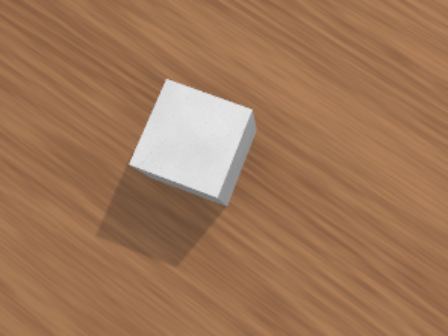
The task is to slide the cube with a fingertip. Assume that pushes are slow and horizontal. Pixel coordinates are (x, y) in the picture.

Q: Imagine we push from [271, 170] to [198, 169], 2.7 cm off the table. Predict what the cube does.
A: It slides, and turns clockwise by about 30° (seen from above).
